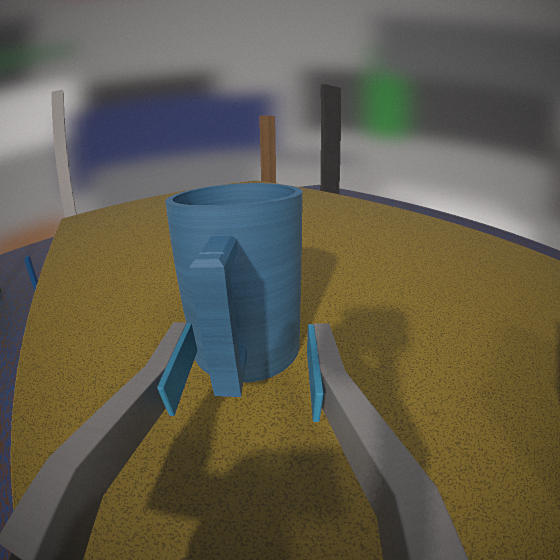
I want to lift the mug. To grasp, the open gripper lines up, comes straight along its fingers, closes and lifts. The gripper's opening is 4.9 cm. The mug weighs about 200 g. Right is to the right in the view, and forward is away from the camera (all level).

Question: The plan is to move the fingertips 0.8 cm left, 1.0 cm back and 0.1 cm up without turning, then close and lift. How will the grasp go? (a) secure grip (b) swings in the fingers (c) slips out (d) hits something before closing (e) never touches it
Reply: a

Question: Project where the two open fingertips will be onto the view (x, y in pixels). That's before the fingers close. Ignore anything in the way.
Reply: (170, 349) and (288, 353)
